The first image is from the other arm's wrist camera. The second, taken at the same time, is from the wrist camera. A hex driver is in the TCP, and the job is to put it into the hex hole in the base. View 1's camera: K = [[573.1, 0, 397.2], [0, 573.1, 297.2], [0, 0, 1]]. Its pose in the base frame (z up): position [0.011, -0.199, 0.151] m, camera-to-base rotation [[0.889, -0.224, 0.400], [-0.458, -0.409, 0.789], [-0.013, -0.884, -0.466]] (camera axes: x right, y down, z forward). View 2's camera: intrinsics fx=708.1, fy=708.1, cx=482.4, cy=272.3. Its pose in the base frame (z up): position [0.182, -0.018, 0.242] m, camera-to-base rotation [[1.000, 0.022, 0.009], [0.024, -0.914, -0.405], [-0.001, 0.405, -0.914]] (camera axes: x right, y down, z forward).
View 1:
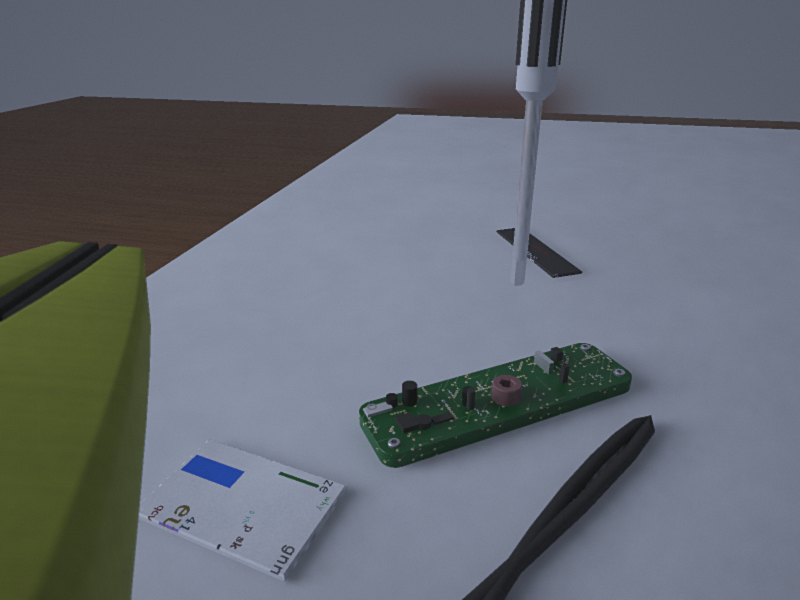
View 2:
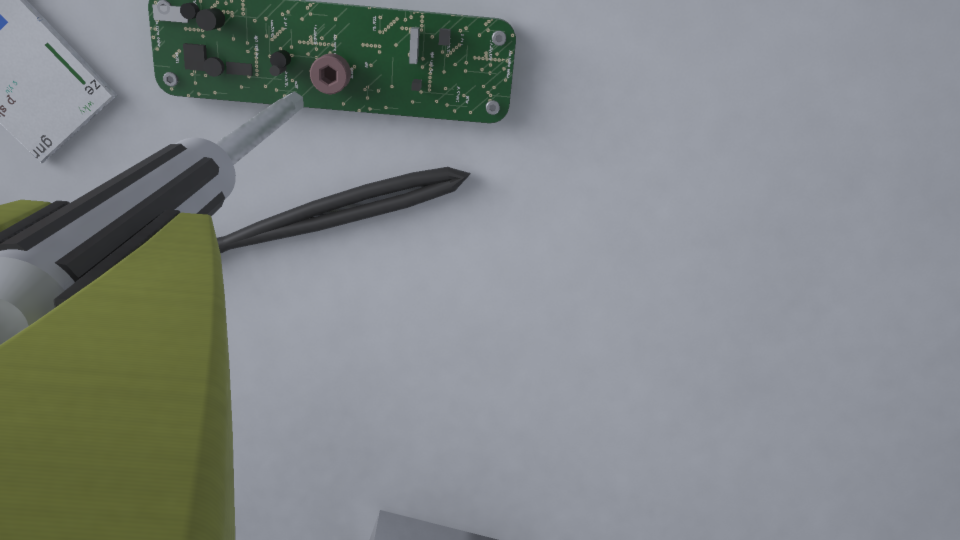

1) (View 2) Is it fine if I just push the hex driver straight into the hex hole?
Yes. It's lined up and straight, so guide it straight in.
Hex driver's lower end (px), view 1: (517, 283)
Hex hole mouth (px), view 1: (507, 382)
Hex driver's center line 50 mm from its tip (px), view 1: (530, 143)
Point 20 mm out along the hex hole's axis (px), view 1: (511, 340)
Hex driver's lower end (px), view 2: (295, 101)
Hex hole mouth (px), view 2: (328, 75)
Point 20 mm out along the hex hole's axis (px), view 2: (314, 85)
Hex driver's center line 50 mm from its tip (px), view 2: (232, 148)
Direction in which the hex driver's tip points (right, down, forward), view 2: [0.00, -0.40, 0.91]
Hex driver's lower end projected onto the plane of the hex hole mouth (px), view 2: (329, 75)
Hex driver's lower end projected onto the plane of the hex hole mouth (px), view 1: (507, 382)
